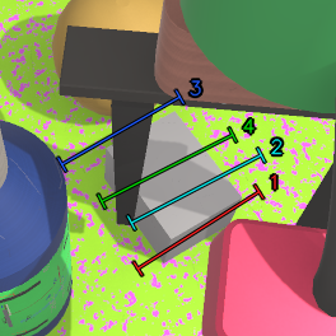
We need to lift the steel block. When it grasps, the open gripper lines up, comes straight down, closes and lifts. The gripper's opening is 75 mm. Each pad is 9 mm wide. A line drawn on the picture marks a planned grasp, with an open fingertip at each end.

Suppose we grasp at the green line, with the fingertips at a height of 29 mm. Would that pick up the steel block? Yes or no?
Yes
